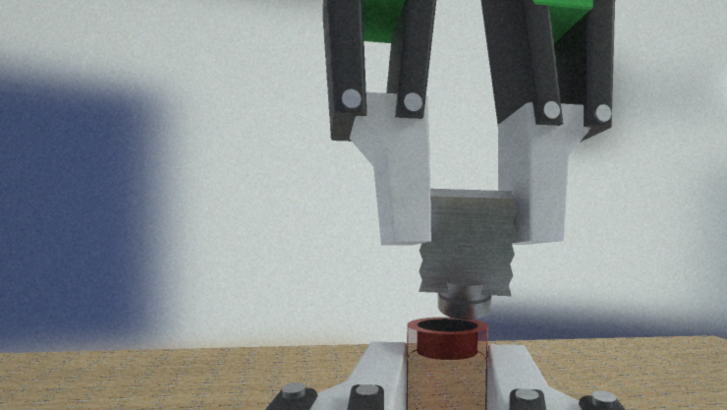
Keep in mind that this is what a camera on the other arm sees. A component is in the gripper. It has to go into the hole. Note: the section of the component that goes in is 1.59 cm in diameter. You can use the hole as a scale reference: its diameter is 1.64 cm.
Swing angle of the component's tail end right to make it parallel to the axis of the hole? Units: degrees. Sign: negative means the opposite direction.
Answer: -1
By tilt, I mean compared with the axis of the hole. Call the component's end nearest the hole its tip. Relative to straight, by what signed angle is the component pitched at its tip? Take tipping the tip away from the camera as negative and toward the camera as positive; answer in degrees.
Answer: -13°
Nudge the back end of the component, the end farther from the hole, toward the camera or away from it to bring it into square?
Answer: Away from it
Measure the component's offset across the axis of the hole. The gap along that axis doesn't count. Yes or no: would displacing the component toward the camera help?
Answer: Yes
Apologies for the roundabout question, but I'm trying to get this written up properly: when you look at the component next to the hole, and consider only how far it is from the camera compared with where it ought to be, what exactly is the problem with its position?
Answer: It's too far from the camera
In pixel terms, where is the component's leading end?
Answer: [464, 308]
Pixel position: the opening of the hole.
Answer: [447, 324]
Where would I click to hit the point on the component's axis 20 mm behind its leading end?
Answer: [466, 244]
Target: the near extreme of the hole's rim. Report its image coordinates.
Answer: [446, 331]
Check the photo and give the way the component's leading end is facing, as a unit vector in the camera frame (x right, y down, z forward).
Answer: [-0.02, 0.96, 0.29]
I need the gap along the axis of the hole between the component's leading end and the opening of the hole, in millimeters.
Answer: 2
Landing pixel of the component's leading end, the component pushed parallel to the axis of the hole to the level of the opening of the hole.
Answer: [463, 314]
